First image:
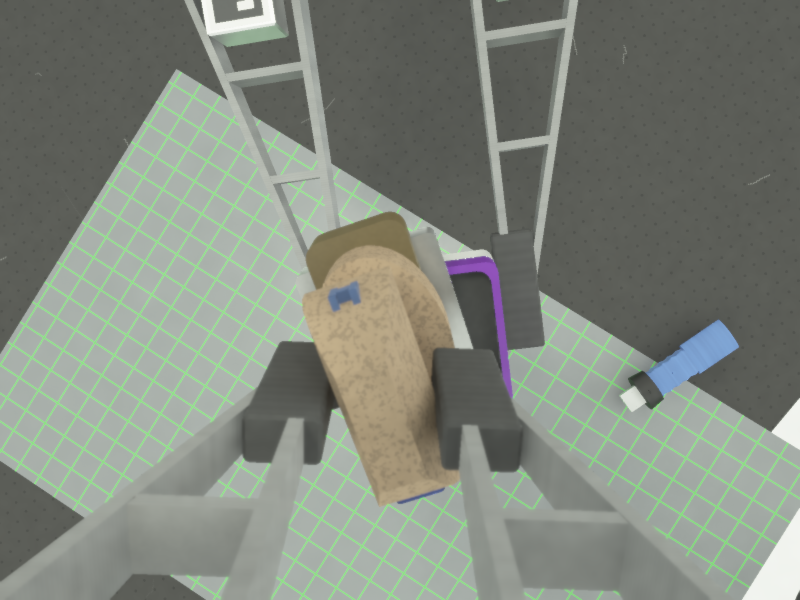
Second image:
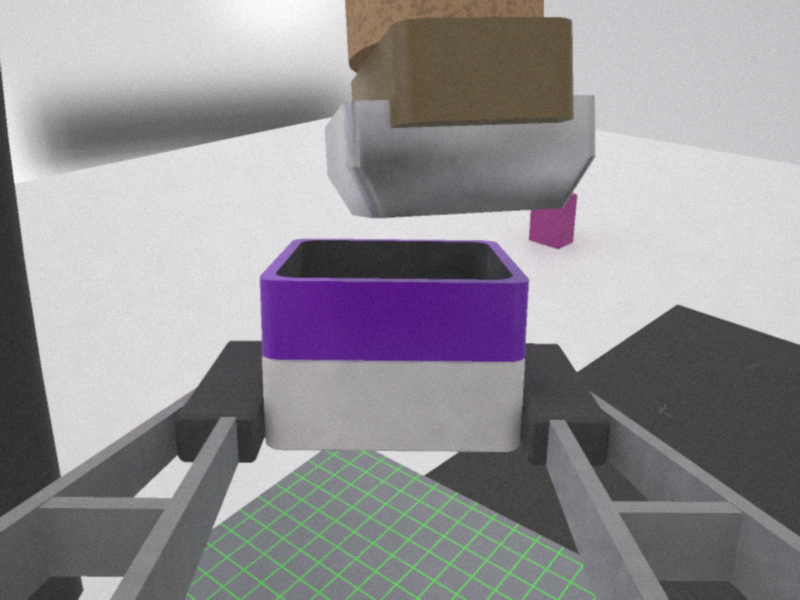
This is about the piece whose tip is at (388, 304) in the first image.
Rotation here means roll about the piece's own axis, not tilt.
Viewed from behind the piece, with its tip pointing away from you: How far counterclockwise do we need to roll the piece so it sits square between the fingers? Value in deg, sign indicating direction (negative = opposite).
-21.4
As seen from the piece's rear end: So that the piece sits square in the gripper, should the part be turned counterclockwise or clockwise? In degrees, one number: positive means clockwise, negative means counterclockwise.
+21.4
